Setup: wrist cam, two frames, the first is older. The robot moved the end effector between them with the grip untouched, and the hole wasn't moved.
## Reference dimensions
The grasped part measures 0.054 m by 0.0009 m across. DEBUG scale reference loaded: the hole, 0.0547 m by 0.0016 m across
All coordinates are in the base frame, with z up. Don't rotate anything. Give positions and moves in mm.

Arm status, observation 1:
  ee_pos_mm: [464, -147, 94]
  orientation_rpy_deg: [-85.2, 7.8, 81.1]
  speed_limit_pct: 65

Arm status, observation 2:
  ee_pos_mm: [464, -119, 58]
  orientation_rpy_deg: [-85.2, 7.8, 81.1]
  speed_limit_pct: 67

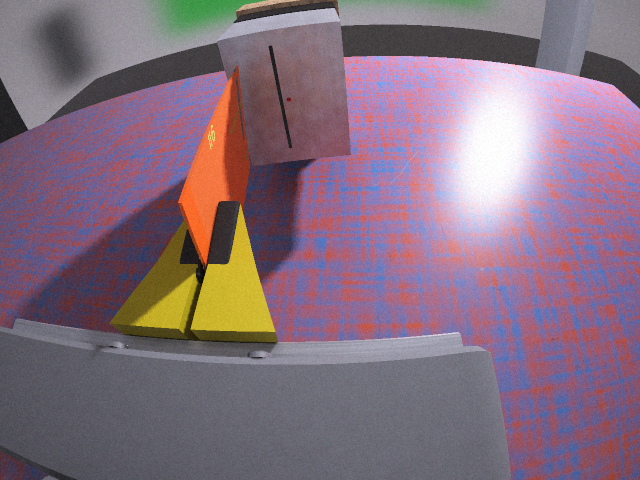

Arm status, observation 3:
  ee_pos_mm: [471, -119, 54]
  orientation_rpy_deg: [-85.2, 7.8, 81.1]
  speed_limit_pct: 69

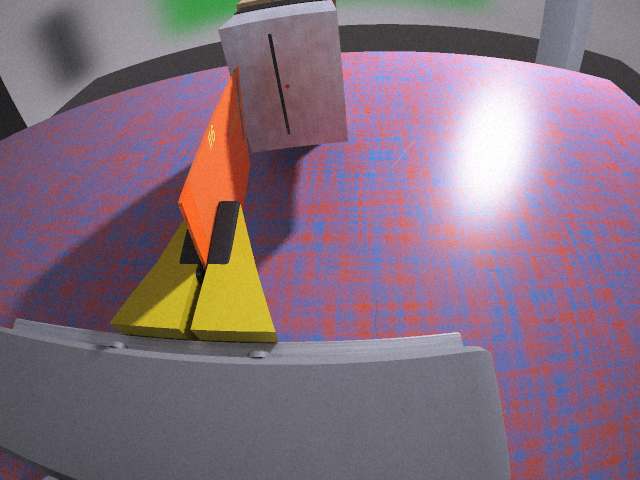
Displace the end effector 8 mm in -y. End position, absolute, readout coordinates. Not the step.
[471, -127, 54]

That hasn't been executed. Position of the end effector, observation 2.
[464, -119, 58]

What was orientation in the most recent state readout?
[-85.2, 7.8, 81.1]

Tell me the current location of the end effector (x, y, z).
[471, -119, 54]
